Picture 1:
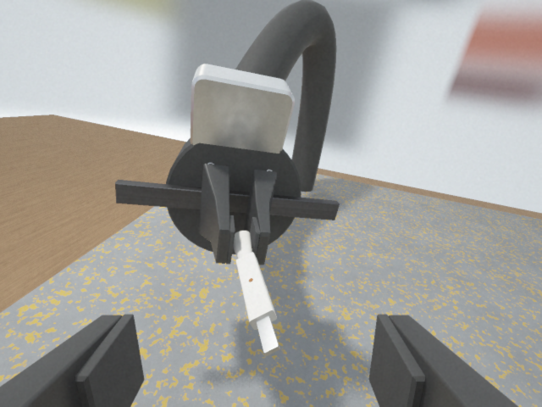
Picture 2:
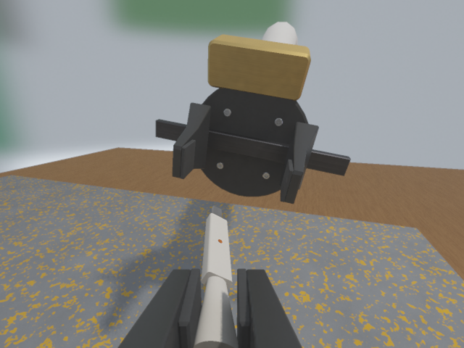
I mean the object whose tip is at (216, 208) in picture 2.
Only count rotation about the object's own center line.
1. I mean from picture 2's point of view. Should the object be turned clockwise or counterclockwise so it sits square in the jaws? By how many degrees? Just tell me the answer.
counterclockwise, 31°
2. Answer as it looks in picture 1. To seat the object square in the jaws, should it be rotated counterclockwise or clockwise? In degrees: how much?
clockwise, 31°
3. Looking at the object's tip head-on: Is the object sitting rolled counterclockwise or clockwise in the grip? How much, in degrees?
counterclockwise, 31°
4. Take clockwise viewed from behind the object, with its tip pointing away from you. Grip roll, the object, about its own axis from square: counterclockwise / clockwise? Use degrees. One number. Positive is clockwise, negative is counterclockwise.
31
